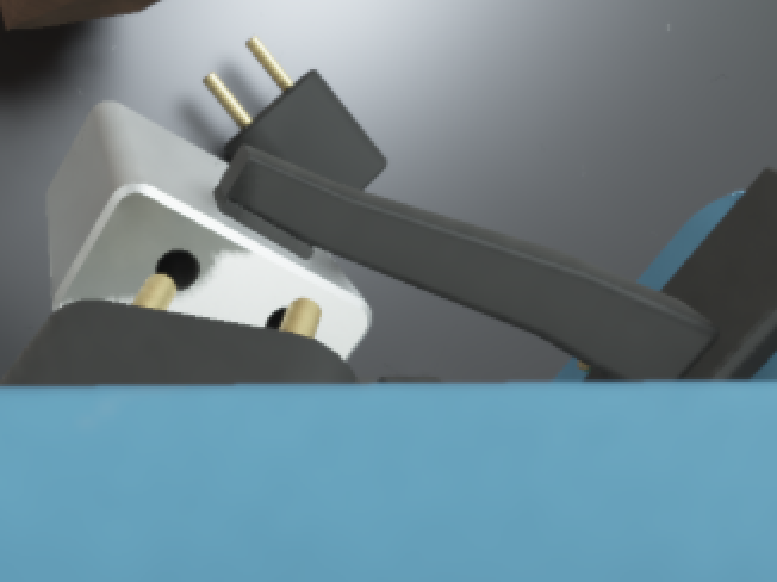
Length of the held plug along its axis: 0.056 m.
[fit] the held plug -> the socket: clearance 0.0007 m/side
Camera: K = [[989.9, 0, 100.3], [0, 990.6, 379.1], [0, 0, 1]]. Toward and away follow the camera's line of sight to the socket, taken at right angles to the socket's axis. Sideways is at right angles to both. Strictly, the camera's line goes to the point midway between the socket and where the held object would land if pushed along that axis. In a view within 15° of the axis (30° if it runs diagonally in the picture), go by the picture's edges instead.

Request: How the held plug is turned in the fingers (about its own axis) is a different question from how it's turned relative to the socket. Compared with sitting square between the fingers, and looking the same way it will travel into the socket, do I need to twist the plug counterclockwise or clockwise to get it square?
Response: counterclockwise

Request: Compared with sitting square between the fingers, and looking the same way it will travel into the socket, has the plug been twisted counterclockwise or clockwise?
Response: clockwise

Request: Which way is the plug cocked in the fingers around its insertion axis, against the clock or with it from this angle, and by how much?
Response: With the clock, 2°

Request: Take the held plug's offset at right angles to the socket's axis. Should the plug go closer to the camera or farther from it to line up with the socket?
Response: Farther

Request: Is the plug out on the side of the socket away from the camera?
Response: No

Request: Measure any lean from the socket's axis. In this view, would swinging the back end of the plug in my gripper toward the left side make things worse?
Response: Yes

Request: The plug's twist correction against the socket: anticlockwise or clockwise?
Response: The twist correction is clockwise.
